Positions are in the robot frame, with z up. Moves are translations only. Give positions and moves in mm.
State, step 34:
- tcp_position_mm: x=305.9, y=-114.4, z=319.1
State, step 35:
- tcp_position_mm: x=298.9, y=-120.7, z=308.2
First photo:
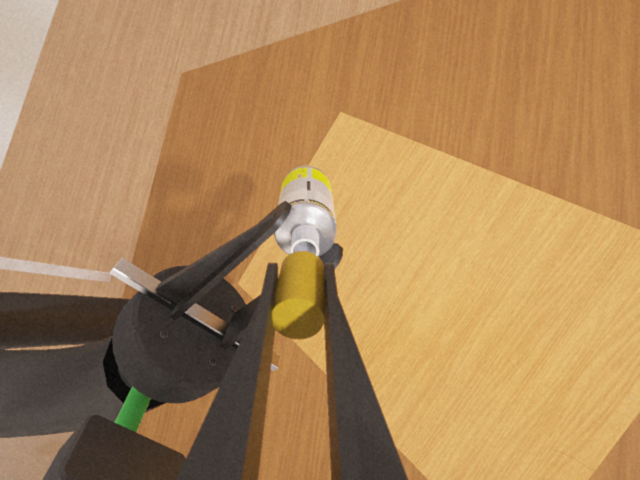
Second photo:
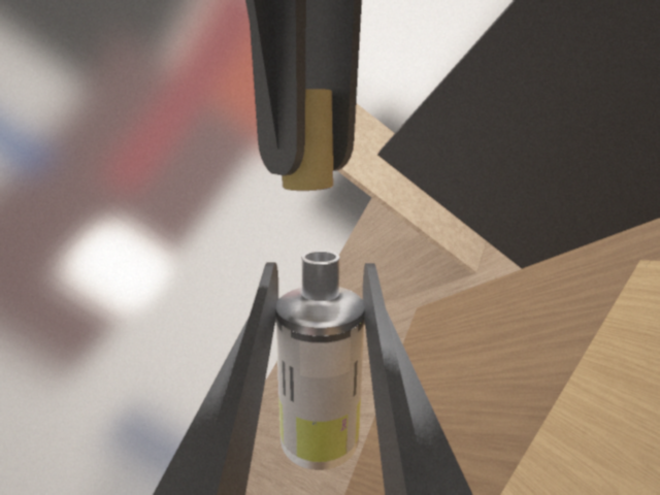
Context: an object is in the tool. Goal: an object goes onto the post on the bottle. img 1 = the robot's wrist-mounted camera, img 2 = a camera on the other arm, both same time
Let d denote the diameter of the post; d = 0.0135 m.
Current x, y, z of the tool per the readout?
x=298.9, y=-120.7, z=308.2

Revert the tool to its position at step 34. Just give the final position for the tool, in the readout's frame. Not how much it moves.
x=305.9, y=-114.4, z=319.1
